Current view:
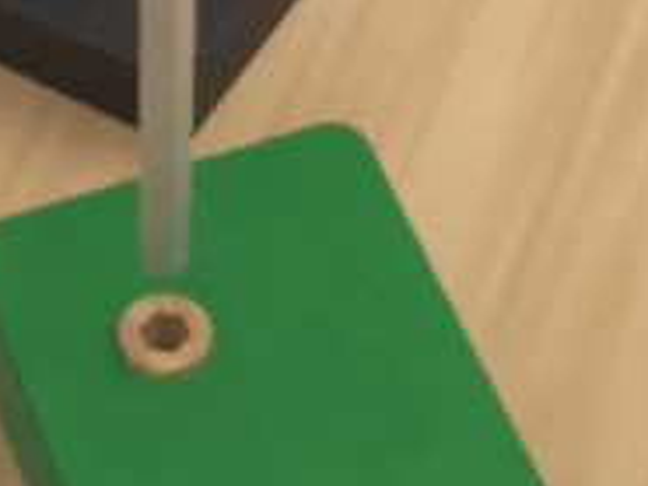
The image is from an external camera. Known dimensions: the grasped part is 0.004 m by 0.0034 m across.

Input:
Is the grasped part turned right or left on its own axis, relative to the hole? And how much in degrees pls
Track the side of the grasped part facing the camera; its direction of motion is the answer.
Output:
0°
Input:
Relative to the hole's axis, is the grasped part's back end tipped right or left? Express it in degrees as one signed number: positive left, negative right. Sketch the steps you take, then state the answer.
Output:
Leading end at (164, 262)
30 mm back along its center line: (167, 21)
If it were straight, that would be at (167, 20)
The difference has a component of 0.9 px left
At about 13.92 px/mm, that's 0.9 / 13.92 = 0.1 mm
Its back end leans asin(0.1 / 30) = 0° that way
So: 0
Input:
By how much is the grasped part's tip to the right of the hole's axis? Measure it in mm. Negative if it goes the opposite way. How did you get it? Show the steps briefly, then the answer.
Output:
Leading end at (164, 262), hole at (164, 332)
Gap along the axis ≈ 10.0 mm
Pushed straight in, it lands at (163, 333)
Its miss has a component of 1.8 px left
Scale that way ≈ 12.19 px/mm
Offset = 1.8 / 12.19 = 0.1 mm
So: -0.1
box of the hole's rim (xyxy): [139, 311, 190, 352]
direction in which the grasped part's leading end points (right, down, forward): [0.10, 0.52, 0.85]
